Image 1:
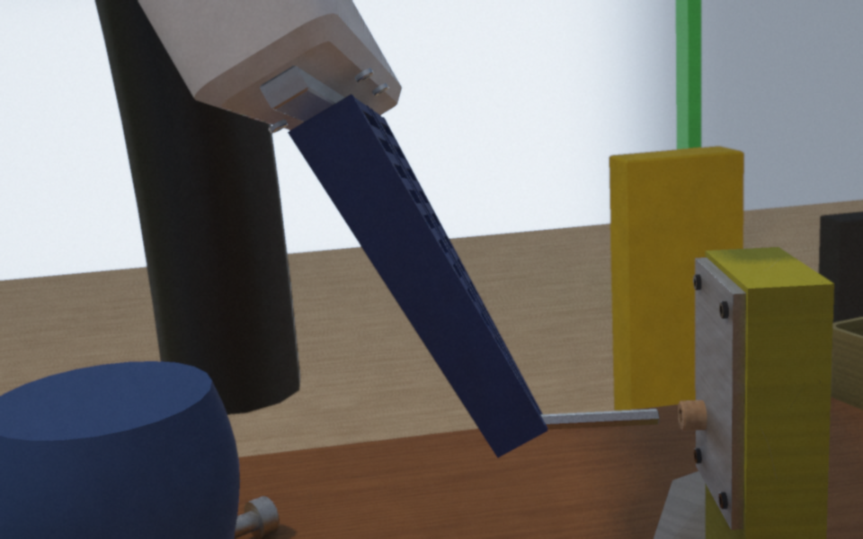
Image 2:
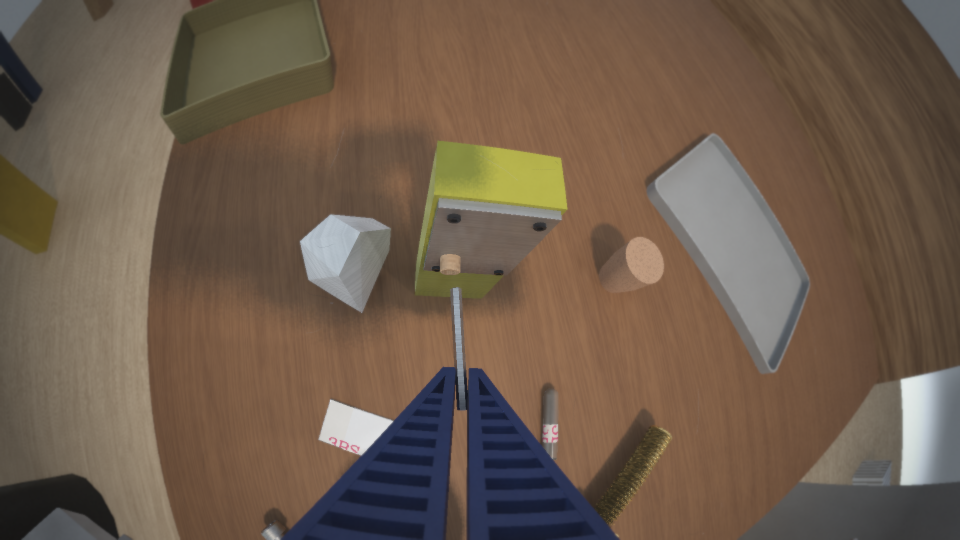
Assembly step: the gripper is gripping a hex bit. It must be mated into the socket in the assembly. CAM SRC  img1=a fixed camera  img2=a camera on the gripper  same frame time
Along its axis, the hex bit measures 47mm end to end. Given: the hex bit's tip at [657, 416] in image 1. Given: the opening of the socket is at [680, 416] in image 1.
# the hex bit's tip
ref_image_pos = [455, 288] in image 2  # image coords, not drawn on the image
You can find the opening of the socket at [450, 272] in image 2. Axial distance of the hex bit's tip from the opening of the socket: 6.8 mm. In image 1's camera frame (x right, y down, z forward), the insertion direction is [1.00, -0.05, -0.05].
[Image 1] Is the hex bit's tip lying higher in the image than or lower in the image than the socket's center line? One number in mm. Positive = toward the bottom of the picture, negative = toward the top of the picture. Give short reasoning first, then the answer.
Tip at [657, 416], socket at [680, 416]
Gap along the axis ≈ 6.8 mm
Pushed straight in, it lands at [682, 415]
Its miss has a component of 0.6 px toward the top of the picture
Scale that way ≈ 3.64 px/mm
Offset = 0.6 / 3.64 = 0.2 mm
=> -0.2

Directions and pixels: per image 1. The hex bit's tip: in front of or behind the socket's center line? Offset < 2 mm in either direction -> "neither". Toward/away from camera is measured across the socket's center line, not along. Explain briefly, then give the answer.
Image 1: tip at [657, 416], socket at [680, 416]
Image 2: tip at [455, 288], socket at [450, 272]
Let g be the gap along the axis, d the offset away from image 1's camera, and s the offset downward in image 1
s ≈ -0.2 mm
In image 1 it looks 6.2 mm out along the axis: 0.98 g + 0.19 d = 6.2
In image 2 it looks 2.4 mm across the axis (right is positive): -0.97 d + 0.25 s = 2.4
Solving: g = 6.8 mm, d = -2.5 mm
=> In front

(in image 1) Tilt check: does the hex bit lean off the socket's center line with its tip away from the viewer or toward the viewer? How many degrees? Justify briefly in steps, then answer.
If it were straight, the hex bit would be seen about 80° from end-on
It's seen about 76° from end-on
Its back end leans 80 - 76 = 4° toward the viewer, so its tip points away from the viewer
=> Away, 4°

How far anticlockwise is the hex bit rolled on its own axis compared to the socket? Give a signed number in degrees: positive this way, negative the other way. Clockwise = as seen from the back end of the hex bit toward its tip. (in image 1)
10
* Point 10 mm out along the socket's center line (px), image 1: [644, 417]
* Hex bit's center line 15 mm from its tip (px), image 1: [604, 419]
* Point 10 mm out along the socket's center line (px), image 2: [449, 296]
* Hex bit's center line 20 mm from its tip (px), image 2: [458, 338]
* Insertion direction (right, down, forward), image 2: [0.00, -0.95, 0.31]
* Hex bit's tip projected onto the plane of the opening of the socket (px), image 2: [456, 272]
